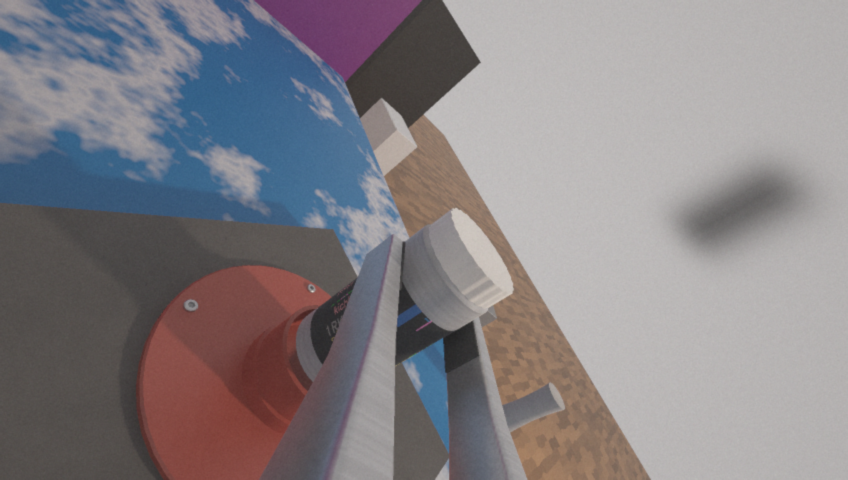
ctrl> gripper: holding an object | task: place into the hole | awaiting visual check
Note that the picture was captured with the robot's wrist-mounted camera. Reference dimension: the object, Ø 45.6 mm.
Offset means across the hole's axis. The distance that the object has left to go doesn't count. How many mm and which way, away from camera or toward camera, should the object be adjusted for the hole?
2.4 mm away from the camera.
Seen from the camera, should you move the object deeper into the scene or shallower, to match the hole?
Deeper
